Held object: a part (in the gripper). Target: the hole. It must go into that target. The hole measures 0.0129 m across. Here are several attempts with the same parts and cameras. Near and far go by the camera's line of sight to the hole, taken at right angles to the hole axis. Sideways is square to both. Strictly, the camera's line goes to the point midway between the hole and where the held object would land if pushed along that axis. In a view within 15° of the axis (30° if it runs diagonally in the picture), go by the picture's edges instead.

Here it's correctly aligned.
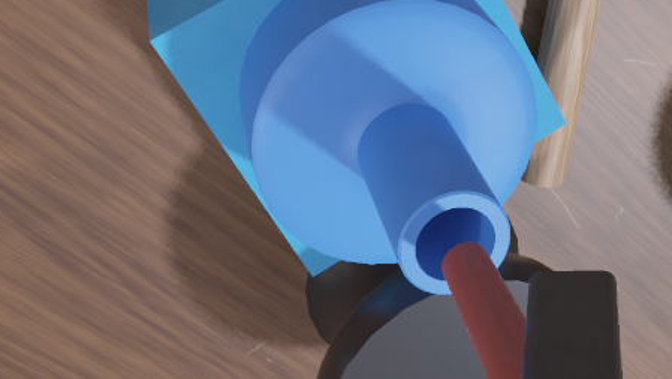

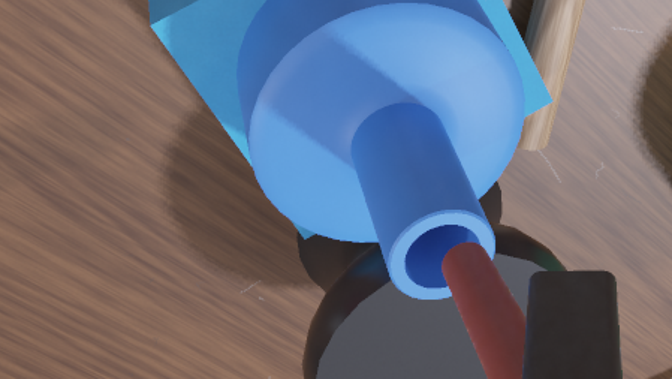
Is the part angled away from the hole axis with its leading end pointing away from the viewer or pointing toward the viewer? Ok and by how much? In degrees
Away, 7°

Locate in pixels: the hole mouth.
[443, 256]

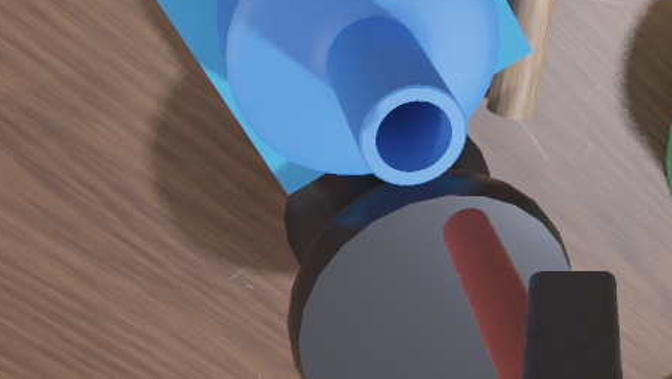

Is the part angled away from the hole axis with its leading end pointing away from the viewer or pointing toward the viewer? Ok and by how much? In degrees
Toward, 4°

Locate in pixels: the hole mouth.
[414, 136]

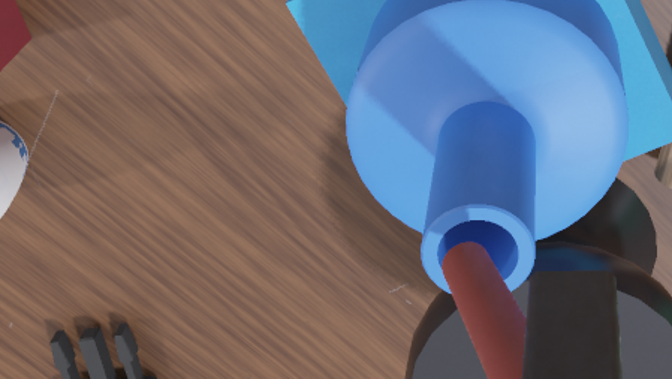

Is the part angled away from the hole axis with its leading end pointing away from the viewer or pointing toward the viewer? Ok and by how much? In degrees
Away, 5°

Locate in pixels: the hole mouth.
[478, 254]

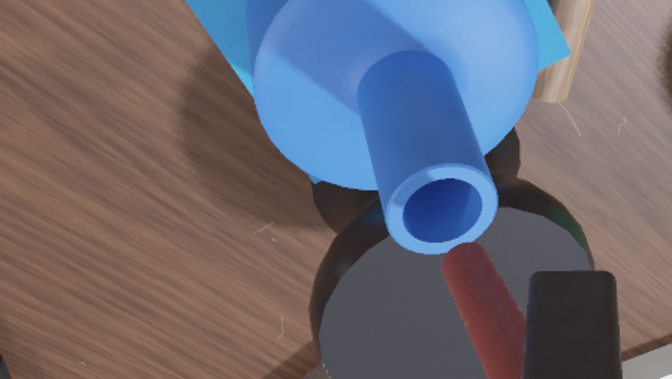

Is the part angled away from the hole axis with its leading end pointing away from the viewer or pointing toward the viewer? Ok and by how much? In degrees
Away, 9°

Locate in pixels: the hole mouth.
[442, 211]

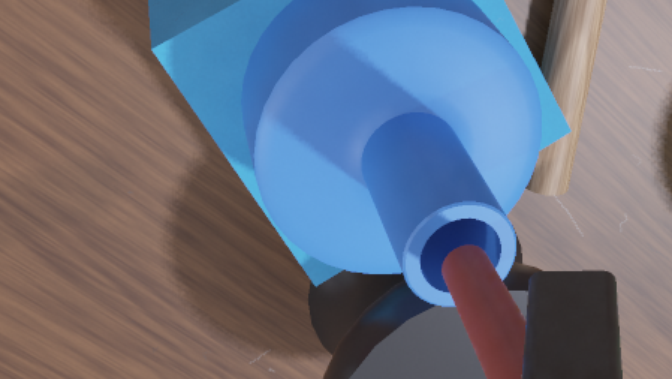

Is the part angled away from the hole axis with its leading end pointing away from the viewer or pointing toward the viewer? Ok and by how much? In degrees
0°

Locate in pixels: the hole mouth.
[461, 255]

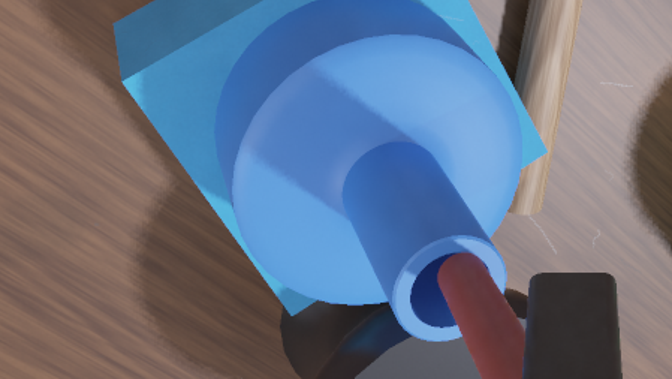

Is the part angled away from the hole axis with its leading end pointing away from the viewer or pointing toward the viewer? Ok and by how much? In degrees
Away, 2°

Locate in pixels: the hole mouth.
[451, 290]

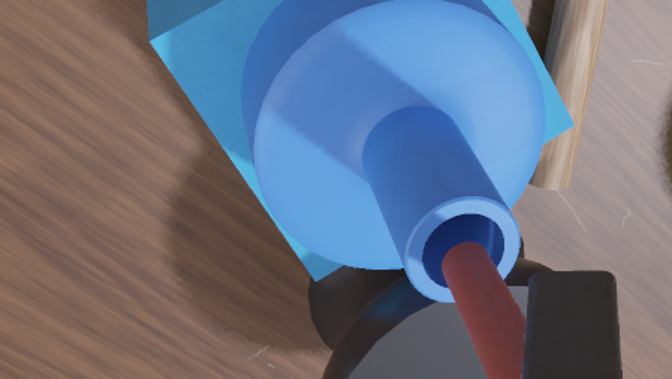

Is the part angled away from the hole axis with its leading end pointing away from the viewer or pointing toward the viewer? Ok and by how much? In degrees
0°

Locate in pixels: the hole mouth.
[464, 251]
